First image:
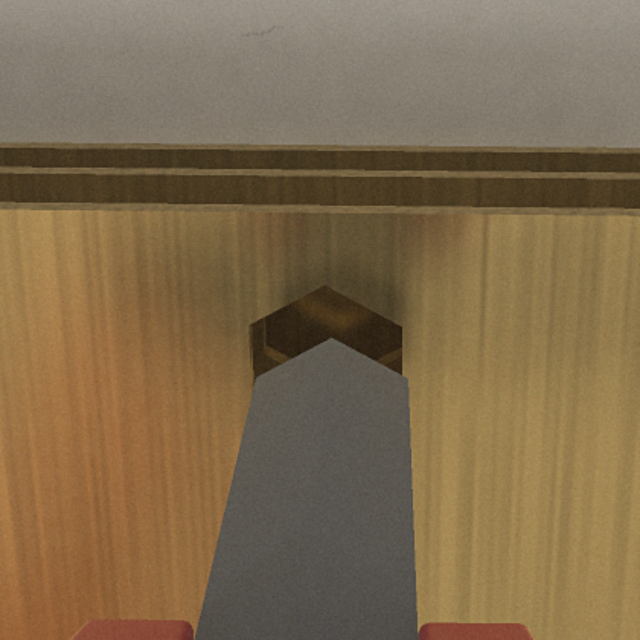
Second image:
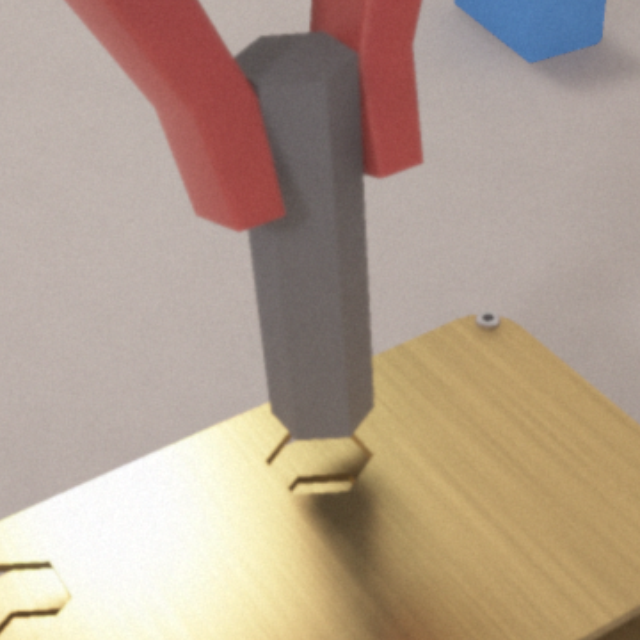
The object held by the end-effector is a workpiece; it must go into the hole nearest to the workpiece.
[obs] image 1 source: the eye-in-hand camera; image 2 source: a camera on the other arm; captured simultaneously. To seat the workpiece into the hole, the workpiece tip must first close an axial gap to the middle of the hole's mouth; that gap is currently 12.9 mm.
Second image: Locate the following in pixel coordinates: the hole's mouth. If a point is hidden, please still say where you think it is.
(319, 458)

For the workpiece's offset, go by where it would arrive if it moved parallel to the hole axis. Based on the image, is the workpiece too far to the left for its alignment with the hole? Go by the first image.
No

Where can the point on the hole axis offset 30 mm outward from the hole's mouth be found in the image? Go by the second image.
(308, 344)

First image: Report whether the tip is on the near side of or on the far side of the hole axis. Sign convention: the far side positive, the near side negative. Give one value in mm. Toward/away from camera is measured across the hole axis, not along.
0.1

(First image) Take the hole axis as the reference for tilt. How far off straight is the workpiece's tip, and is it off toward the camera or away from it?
2°, away from the camera

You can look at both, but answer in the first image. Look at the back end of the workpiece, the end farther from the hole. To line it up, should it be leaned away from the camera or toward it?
Away

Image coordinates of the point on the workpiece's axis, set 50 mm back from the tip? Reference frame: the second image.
(303, 187)

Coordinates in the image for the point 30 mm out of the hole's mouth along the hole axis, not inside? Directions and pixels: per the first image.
(307, 495)

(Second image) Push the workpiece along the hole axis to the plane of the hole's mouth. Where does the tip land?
(326, 455)

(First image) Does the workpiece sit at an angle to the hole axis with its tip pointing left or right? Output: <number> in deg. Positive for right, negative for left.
-1

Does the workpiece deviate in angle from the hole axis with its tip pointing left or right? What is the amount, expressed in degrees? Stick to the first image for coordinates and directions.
left, 1 degree

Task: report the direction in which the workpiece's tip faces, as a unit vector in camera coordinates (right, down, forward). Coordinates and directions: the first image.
[0.01, -0.30, 0.95]

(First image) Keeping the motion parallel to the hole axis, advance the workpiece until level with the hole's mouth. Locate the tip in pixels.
(338, 368)

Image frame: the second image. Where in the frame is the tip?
(322, 409)

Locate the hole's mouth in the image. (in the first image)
(325, 366)

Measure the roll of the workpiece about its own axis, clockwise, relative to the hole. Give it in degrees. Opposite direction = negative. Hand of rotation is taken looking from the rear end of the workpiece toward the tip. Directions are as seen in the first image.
0

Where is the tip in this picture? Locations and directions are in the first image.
(332, 417)

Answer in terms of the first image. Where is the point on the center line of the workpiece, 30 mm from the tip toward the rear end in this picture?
(318, 565)
